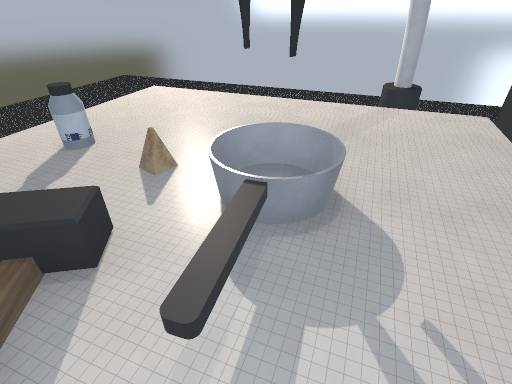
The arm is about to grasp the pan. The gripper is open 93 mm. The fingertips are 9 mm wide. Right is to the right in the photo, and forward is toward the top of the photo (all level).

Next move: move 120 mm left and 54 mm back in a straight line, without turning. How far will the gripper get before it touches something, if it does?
All the way
